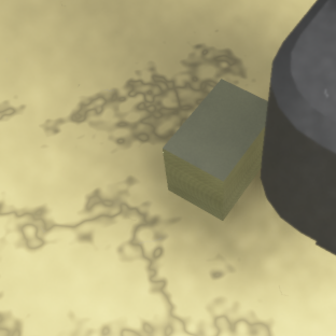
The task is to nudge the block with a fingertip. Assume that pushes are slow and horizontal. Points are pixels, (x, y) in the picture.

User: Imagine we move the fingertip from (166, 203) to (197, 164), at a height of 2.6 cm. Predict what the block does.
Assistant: It slides along with almost no turn.
